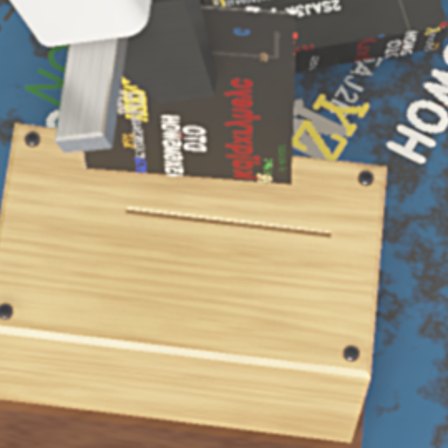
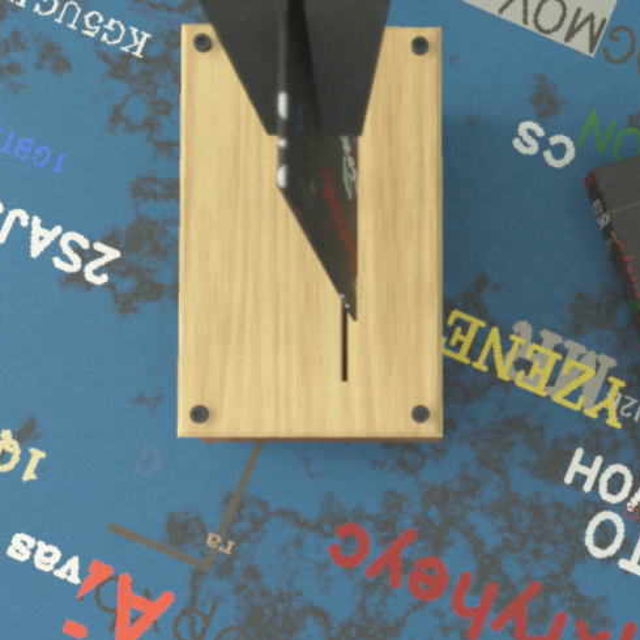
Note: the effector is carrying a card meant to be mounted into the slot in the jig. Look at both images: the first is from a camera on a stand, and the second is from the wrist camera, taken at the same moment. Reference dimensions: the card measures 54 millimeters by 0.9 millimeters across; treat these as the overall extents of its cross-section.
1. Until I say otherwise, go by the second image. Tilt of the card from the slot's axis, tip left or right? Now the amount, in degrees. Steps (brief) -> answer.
Tip at (356, 202)
50 mm back along its center line: (325, 102)
If it were straight, that would be at (347, 126)
The difference has a component of 21.7 px left
At about 6.13 px/mm, that's 21.7 / 6.13 = 3.5 mm
Its tail end leans asin(3.5 / 50) = 4° that way, so its tip points right
=> right, 4 degrees
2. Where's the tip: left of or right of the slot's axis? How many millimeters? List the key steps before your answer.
Tip at (356, 202), slot at (344, 268)
Gap along the axis ≈ 16.3 mm
Pushed straight in, it lands at (358, 219)
Its miss has a component of 13.2 px right
Scale that way ≈ 4.12 px/mm
Offset = 13.2 / 4.12 = 3.2 mm
=> right, 3.2 mm
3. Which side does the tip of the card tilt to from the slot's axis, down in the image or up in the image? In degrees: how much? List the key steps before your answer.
Tip at (356, 202)
50 mm back along its center line: (325, 102)
If it were straight, that would be at (347, 126)
The difference has a component of 24.2 px up in the image
At about 6.04 px/mm, that's 24.2 / 6.04 = 4.0 mm
Its tail end leans asin(4.0 / 50) = 5° that way, so its tip points down in the image
=> down, 5 degrees
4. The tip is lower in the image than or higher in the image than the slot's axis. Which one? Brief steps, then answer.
Tip at (356, 202), slot at (344, 268)
Gap along the axis ≈ 16.3 mm
Pushed straight in, it lands at (358, 219)
Its miss has a component of 49.6 px up in the image
Scale that way ≈ 4.08 px/mm
Offset = 49.6 / 4.08 = 12.2 mm
=> higher
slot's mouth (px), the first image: (228, 222)
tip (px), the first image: (187, 175)
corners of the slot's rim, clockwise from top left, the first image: (129, 208), (328, 231), (327, 236), (128, 213)
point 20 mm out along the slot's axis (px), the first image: (234, 184)
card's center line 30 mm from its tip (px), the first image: (184, 120)
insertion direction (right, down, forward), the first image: [0.01, 0.45, 0.89]
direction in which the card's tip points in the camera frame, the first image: [0.09, 0.39, 0.91]
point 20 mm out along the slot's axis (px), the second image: (340, 253)
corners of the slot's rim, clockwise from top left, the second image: (341, 160), (348, 160), (347, 378), (341, 378)
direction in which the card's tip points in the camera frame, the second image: [0.04, 0.12, 0.99]
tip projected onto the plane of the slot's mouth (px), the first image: (184, 206)
